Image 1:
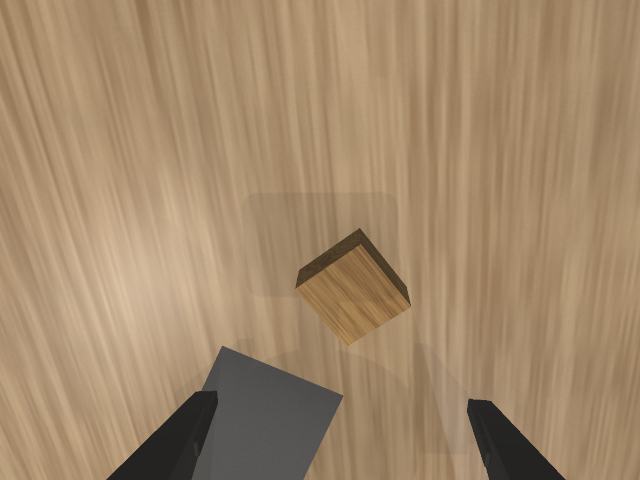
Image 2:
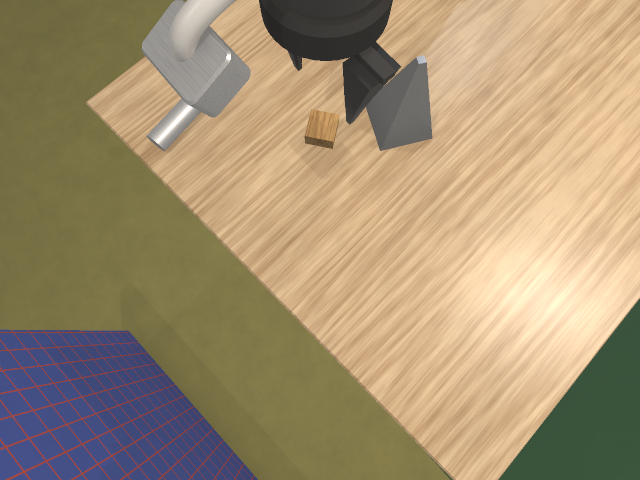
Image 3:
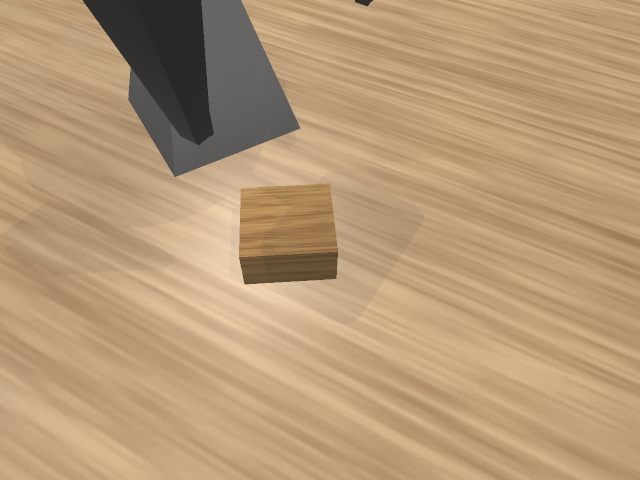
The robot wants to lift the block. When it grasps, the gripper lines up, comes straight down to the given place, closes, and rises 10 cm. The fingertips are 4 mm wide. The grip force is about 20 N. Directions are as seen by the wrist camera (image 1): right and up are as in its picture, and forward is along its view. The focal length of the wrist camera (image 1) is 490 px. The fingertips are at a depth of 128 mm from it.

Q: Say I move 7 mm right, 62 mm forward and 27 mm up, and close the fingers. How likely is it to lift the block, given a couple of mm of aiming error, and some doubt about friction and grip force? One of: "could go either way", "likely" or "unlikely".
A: could go either way

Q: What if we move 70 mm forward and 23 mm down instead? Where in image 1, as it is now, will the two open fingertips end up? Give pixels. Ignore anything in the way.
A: [253, 398] and [414, 403]

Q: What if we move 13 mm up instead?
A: [217, 345] and [467, 352]

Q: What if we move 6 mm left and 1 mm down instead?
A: [195, 399] and [444, 408]
